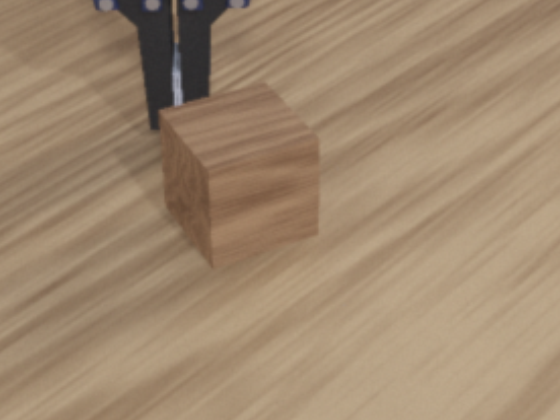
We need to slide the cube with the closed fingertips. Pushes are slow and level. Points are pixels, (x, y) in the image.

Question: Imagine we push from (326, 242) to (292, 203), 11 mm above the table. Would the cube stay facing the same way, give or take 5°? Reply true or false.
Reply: false
